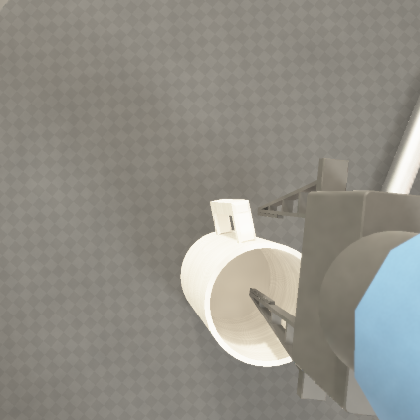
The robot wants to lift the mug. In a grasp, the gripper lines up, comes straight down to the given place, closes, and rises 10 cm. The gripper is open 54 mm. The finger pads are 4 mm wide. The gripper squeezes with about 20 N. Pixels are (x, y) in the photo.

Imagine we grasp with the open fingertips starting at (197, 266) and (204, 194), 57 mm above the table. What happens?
A finger hits the mug on the way in.
